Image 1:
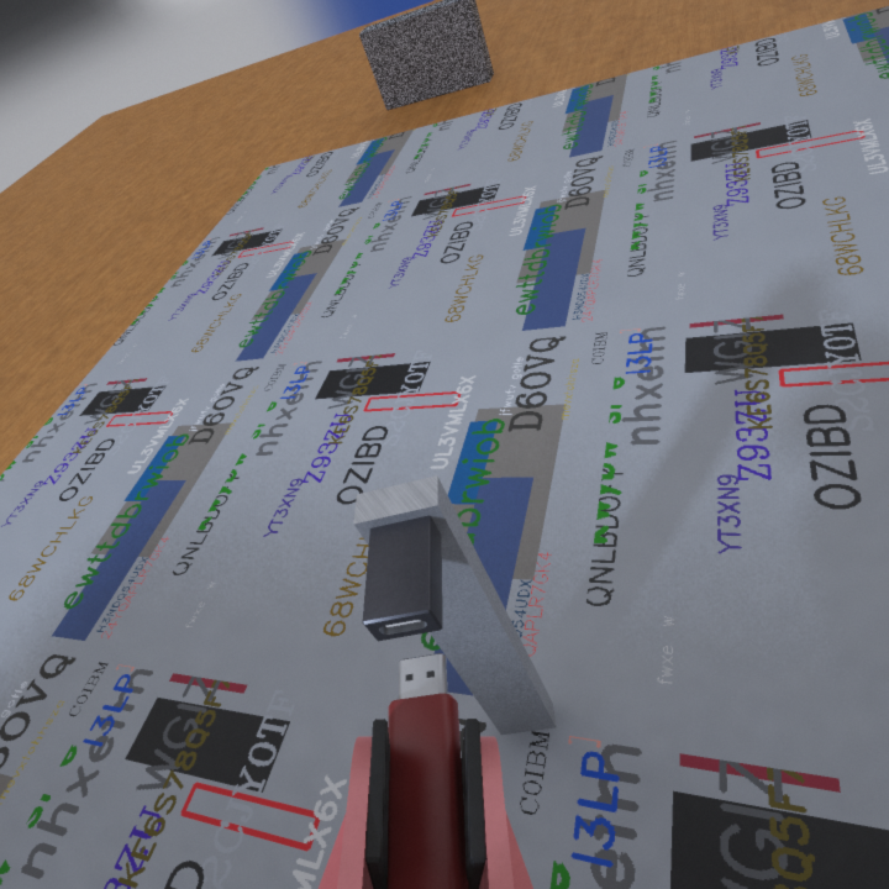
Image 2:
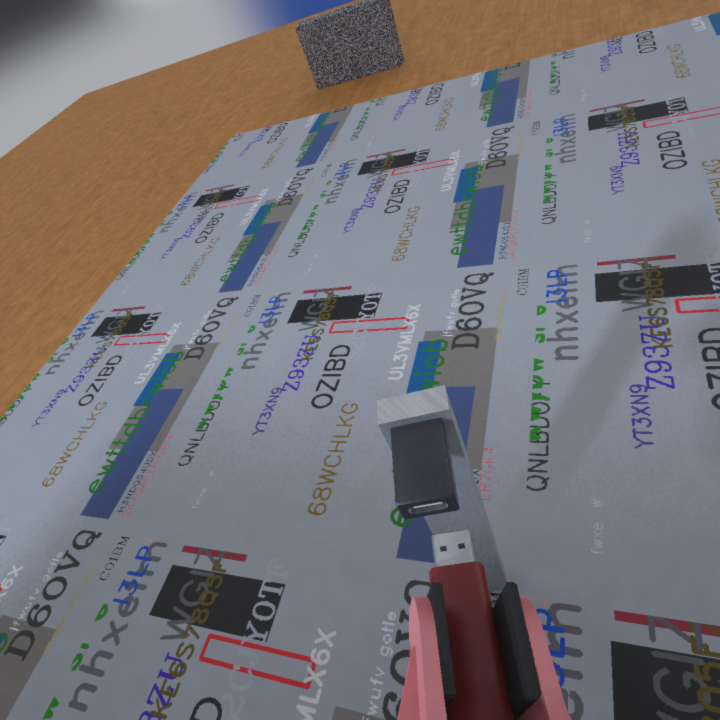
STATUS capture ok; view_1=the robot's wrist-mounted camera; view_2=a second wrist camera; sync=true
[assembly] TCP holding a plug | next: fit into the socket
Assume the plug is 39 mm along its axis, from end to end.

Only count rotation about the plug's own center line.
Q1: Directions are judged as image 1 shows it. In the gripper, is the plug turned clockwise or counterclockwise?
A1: Counterclockwise

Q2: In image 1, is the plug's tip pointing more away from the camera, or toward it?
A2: Away

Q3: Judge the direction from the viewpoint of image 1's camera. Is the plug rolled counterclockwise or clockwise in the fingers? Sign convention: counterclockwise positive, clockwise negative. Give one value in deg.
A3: +19
